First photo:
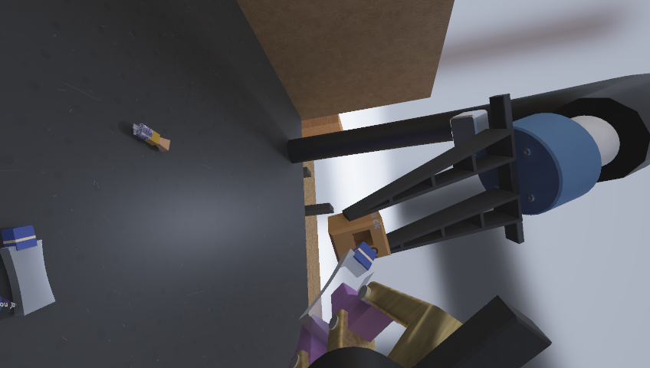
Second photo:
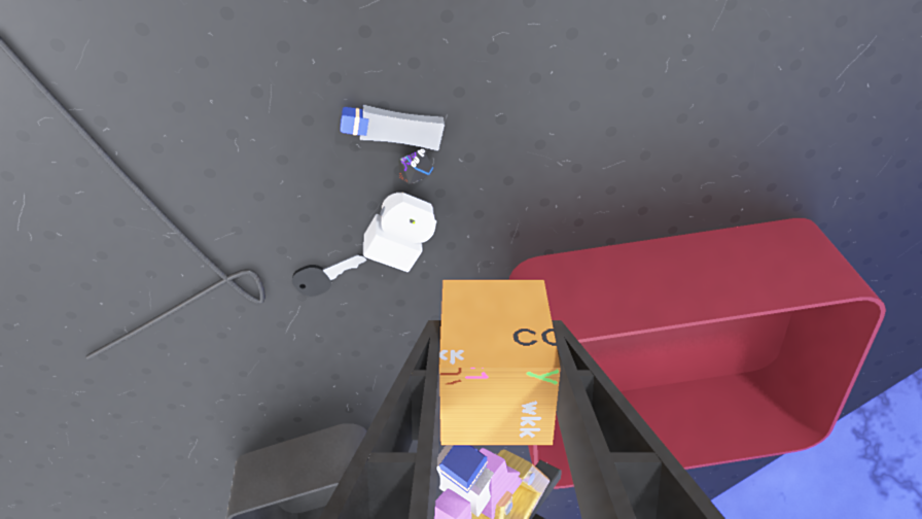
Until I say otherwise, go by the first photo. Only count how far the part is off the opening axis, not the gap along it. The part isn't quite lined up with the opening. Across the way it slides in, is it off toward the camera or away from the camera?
toward
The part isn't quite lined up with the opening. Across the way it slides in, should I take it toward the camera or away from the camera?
away
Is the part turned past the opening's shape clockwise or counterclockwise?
counterclockwise
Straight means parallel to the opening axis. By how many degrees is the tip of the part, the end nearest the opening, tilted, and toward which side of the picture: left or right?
29° to the right
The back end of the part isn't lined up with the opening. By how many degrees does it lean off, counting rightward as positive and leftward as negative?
-29°
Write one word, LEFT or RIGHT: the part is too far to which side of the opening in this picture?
LEFT
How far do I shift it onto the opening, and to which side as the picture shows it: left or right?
0.7 mm to the right
